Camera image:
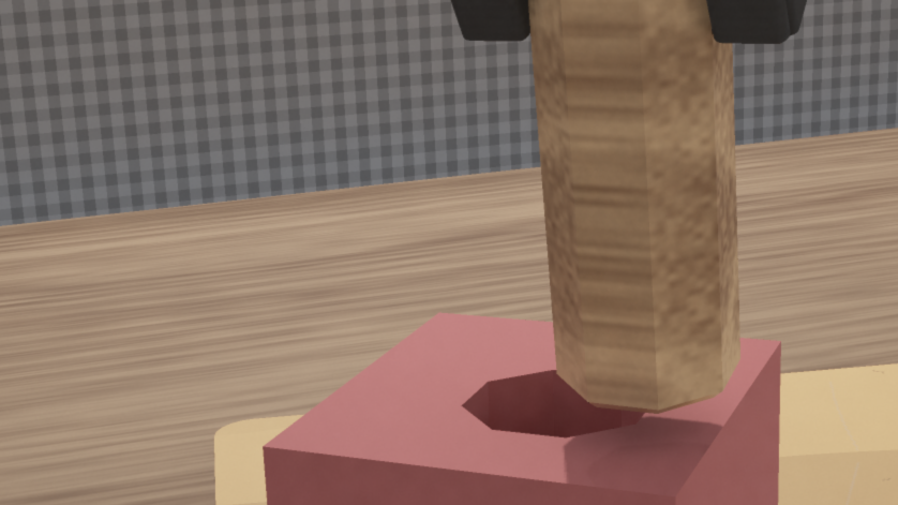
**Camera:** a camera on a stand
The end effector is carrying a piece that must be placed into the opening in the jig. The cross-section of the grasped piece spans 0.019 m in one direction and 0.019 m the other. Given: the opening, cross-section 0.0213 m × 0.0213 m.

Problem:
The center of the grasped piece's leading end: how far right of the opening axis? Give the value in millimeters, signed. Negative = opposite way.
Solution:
10.4
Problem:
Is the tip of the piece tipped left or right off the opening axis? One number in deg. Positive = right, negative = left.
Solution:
2.5
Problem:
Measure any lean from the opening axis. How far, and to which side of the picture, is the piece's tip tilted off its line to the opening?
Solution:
2.5° to the right
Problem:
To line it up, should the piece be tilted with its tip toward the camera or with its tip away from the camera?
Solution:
Tilt it 8.1° with its tip toward the camera.
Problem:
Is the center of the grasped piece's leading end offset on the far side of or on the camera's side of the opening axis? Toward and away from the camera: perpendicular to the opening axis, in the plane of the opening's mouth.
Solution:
camera's side
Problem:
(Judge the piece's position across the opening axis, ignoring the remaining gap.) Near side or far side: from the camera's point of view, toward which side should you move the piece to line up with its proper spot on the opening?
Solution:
Far side
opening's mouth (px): (558, 402)
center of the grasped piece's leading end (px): (648, 375)
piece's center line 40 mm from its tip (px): (631, 30)
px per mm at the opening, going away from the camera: 3.0
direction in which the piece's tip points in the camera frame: [0.10, 0.90, 0.42]
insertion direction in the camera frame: [0.05, 0.95, 0.29]
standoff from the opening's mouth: 5.5 mm
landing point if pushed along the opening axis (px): (649, 421)
